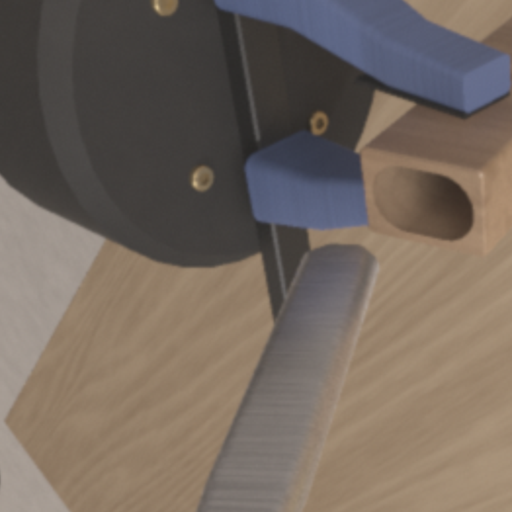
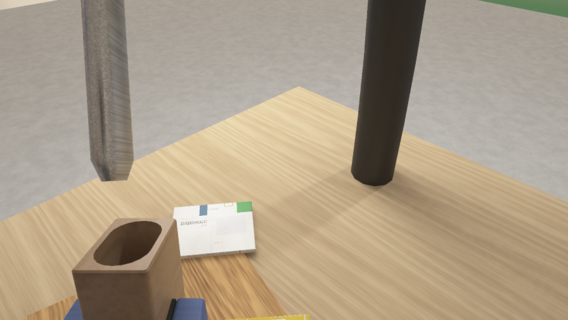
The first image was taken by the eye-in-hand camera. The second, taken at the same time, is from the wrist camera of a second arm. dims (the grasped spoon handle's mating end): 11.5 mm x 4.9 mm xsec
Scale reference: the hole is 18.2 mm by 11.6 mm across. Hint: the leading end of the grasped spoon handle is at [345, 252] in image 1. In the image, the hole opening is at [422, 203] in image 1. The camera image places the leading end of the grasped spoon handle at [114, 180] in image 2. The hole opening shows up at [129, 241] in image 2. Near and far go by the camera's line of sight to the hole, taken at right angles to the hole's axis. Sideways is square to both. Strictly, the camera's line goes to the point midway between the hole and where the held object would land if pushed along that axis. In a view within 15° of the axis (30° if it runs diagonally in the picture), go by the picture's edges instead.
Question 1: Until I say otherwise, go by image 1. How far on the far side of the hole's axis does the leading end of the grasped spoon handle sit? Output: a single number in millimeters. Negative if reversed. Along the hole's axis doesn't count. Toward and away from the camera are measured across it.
+4
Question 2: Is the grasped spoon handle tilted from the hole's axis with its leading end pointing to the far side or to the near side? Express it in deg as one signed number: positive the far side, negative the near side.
+18
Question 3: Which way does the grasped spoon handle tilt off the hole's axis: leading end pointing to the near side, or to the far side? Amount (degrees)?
18 degrees to the far side
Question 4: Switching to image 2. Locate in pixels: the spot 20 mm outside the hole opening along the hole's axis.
[115, 154]
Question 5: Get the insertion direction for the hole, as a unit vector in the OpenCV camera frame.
[0.00, 0.94, 0.35]
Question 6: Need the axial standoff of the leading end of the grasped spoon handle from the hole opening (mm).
16
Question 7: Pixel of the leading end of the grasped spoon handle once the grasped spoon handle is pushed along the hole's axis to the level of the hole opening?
[127, 253]
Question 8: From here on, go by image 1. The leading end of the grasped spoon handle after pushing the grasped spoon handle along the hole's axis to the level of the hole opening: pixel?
[397, 205]
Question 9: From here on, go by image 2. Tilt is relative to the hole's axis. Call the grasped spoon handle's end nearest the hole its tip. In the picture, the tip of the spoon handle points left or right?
left
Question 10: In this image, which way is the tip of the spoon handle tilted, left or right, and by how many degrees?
Left, 6 degrees
